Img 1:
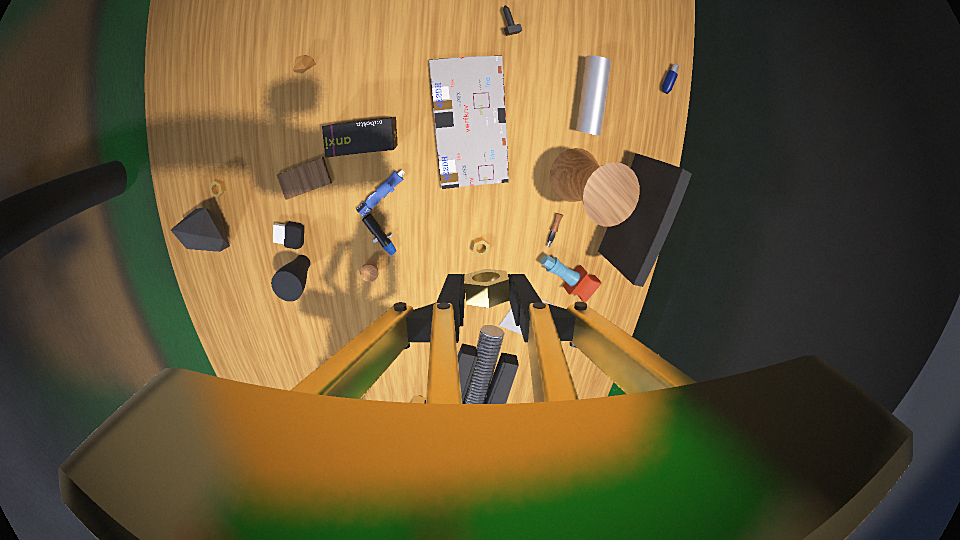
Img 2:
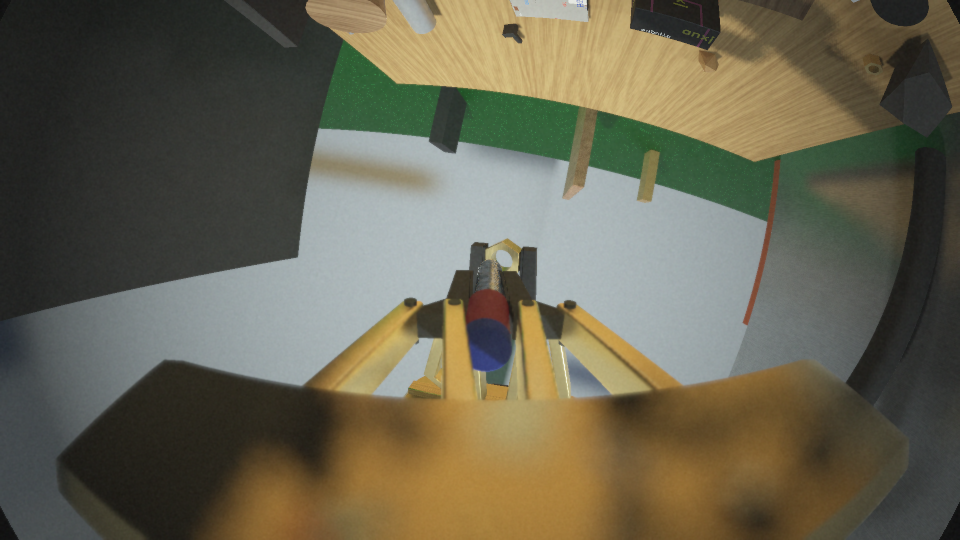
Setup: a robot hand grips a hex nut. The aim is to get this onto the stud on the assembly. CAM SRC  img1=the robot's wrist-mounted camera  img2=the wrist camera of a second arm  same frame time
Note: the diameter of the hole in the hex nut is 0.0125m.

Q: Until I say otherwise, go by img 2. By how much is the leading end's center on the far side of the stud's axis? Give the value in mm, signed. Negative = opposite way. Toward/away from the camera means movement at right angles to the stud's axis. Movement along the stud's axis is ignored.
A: 0.2
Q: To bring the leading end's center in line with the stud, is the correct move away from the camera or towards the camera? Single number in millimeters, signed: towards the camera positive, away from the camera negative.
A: 0.2
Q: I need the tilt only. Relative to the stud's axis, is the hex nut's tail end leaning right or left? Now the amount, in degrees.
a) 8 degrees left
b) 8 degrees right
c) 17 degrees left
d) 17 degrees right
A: d
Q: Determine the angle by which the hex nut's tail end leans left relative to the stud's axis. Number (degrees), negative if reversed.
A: -17
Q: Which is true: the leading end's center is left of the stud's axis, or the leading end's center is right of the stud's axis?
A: right
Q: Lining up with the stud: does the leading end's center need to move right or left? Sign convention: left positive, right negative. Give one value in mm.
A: 5.8
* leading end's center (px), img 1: (487, 297)
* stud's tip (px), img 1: (492, 330)
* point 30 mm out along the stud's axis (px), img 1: (507, 271)
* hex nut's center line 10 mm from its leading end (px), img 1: (486, 277)
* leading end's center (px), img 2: (501, 261)
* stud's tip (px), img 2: (490, 269)
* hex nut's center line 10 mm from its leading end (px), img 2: (506, 256)
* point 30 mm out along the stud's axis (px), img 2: (491, 253)
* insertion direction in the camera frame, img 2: [-0.05, 0.29, -0.95]
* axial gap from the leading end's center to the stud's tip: 15.9 mm
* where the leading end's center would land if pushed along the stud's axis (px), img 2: (501, 270)
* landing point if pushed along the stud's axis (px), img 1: (480, 328)
